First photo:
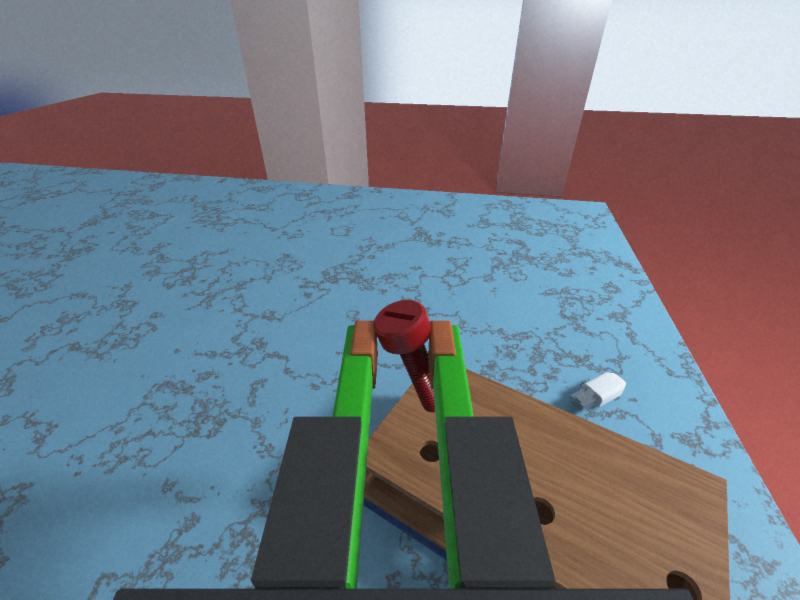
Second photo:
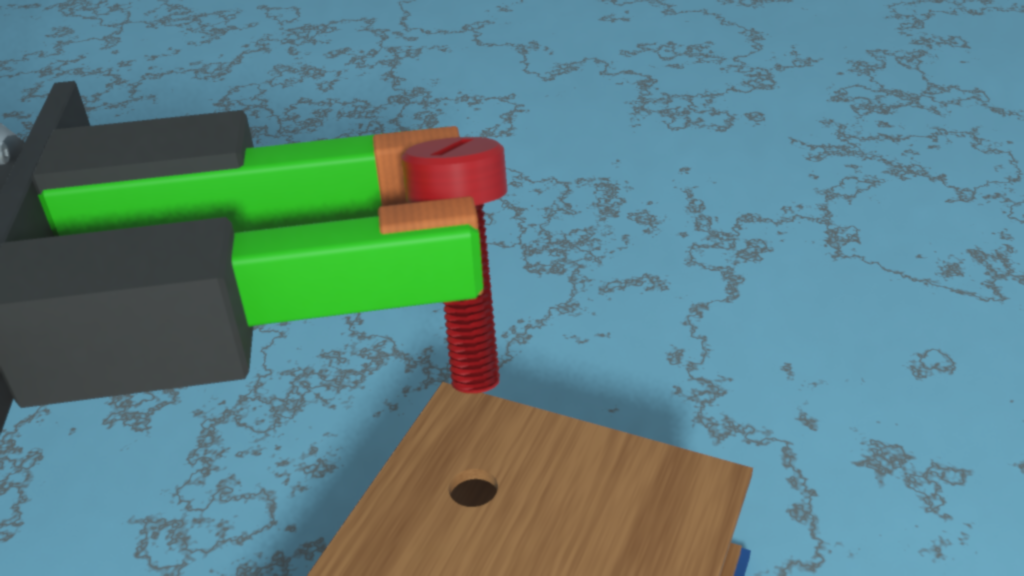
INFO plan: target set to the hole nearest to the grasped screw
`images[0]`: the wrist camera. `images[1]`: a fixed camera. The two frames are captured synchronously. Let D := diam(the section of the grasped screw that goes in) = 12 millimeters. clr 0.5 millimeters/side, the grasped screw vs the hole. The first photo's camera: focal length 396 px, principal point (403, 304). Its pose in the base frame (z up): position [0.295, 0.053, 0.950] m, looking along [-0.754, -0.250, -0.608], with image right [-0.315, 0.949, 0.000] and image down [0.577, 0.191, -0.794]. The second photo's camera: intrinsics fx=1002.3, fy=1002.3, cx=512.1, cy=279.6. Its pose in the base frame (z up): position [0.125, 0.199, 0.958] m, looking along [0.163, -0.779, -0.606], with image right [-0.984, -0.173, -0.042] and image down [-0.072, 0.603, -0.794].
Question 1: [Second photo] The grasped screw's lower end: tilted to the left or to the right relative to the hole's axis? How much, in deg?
0°
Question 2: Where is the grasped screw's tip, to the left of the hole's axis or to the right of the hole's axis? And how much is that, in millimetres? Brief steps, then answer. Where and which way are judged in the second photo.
Lower end at (475, 383), hole at (473, 487)
Gap along the axis ≈ 36.6 mm
Pushed straight in, it lands at (484, 485)
Its miss has a component of 11.8 px to the right
Scale that way ≈ 3.83 px/mm
Offset = 11.8 / 3.83 = 3.1 mm
So: Right, 3.1 mm
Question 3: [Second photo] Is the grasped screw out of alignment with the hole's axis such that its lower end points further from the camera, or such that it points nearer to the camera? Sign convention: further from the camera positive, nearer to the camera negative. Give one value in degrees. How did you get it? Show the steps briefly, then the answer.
If it were straight, the grasped screw would be seen about 47° from end-on
It's seen about 64° from end-on
Its top leans 64 - 47 = 17° further from the camera, so its lower end points nearer to the camera
So: -17
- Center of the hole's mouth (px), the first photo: (431, 451)
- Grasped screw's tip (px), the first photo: (434, 403)
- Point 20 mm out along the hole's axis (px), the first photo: (433, 428)
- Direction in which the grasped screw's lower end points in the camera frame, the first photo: [0.30, 0.76, 0.58]
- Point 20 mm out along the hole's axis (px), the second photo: (468, 434)
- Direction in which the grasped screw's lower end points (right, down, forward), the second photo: [0.08, 0.94, 0.34]
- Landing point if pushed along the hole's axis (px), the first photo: (430, 446)
